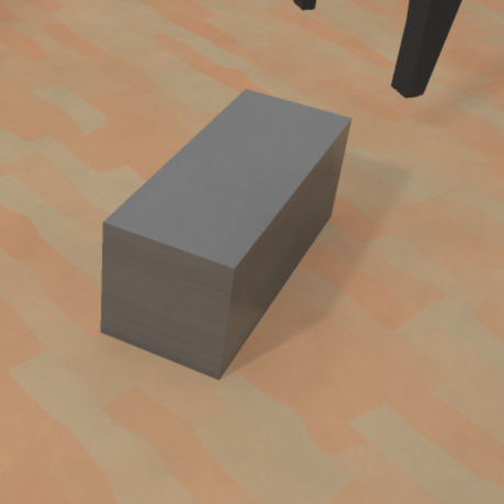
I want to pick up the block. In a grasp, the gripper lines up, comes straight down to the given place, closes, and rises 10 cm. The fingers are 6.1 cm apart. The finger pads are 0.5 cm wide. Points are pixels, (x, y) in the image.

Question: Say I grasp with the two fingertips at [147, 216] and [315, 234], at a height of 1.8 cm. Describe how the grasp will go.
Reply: It's held firmly, and lifts cleanly.
